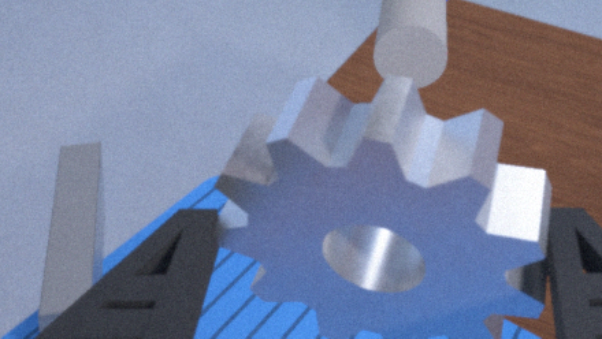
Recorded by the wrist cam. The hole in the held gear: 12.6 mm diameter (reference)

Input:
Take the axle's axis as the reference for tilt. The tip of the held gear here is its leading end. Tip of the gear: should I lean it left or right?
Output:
Left.
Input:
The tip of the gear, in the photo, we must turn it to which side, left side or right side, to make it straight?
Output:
left
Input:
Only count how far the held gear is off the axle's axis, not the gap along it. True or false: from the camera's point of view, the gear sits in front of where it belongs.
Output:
False
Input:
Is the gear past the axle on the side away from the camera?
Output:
Yes
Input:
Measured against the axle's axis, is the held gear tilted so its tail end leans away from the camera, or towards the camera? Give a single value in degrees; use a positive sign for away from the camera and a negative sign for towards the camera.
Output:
+11
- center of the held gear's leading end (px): [394, 193]
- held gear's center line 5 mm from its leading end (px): [384, 226]
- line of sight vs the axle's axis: 31 degrees
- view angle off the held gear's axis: 53 degrees
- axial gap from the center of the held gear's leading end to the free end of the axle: 31.9 mm
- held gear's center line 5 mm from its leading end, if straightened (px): [392, 221]
